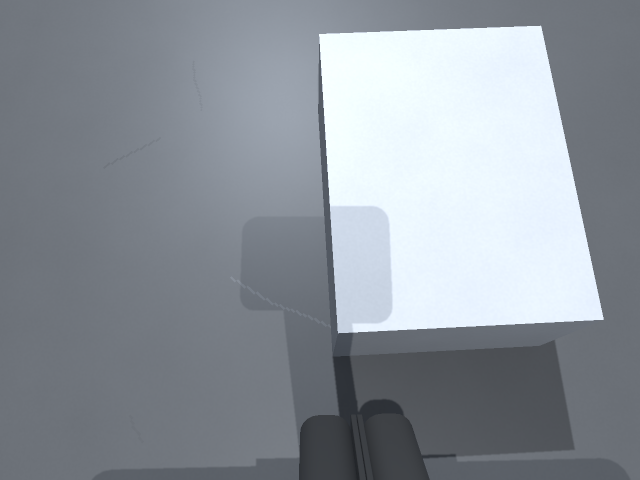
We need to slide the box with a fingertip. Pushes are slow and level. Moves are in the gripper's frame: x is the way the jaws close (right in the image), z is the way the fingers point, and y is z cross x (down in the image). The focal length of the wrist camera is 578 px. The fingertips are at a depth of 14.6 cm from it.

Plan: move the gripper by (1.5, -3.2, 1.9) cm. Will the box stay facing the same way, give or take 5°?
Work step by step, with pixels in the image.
The push goes from (356, 431) to (405, 288).
In the image, it goes mostly up.
The center of mass is at (433, 196). Projected to the push's height, it's at (430, 203).
The push's line passes through the center of mass.
Pushing up, through the center of mass, slides it with almost no turn.
Answer: Yes.
